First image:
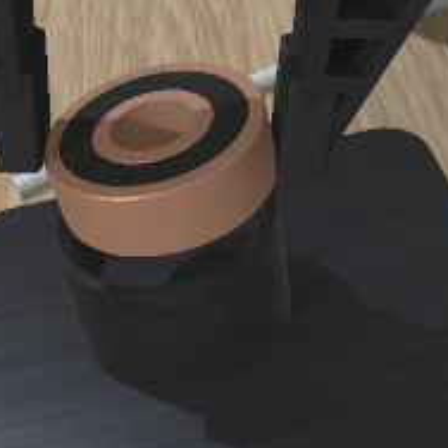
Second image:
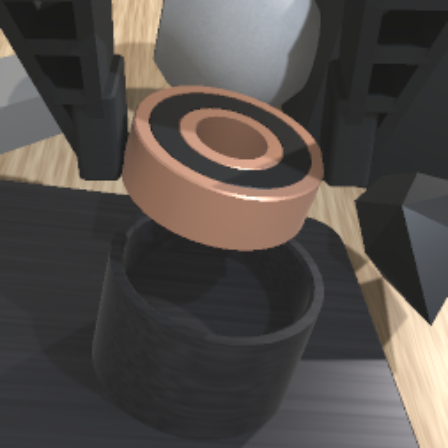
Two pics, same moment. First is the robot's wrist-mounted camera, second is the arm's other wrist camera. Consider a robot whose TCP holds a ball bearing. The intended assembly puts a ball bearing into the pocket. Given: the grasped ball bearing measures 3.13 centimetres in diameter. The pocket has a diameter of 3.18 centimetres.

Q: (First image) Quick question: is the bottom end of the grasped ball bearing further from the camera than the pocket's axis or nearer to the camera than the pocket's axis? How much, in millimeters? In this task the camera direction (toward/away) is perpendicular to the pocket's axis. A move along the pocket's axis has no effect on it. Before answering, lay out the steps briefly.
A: The first image: leading end at x=168, y=181, pocket at x=160, y=210
The second image: leading end at x=215, y=187, pocket at x=218, y=266
Let g be the gap along the axis, d the offset away from the first image's camera, and s the offset to the right in the first image
s ≈ 2.1 mm
In the first image it looks 3.8 mm out along the axis: 0.77 g + 0.63 d - 0.01 s = 3.8
In the second image it looks 12.3 mm out along the axis: 0.79 g - 0.58 d - 0.19 s = 12.3
Solving: g = 10.8 mm, d = -7.2 mm
So: 7.2 mm nearer

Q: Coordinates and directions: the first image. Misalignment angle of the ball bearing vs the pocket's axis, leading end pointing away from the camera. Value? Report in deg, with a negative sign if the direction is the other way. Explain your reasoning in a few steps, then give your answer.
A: Leading end at x=168, y=181
10 mm back along its center line: x=151, y=123
If it were straight, that would be at x=155, y=123
The difference has a component of 1.2 px further from the camera
At about 4.19 px/mm, that's 1.2 / 4.19 = 0.3 mm
Its upper end leans asin(0.3 / 10) = 2° that way, so its leading end points nearer to the camera
So: -2

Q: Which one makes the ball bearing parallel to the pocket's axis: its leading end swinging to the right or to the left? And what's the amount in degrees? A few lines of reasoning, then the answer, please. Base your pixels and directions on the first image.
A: Leading end at x=168, y=181
10 mm back along its center line: x=151, y=123
If it were straight, that would be at x=155, y=123
The difference has a component of 3.4 px to the left
At about 7.38 px/mm, that's 3.4 / 7.38 = 0.5 mm
Its upper end leans asin(0.5 / 10) = 3° that way, so its leading end points to the right
So: 3° left
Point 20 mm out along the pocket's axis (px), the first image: x=135, y=104
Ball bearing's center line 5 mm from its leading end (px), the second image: x=223, y=162
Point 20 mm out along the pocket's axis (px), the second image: x=248, y=165
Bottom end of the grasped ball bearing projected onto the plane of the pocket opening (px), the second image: x=201, y=238
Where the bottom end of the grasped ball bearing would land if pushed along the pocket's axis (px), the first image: x=180, y=236

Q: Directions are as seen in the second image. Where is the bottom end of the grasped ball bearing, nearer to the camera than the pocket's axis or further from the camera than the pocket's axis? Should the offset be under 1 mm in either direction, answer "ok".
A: Further

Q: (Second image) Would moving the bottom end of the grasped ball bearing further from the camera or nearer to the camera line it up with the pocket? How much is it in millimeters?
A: 6.2 mm nearer
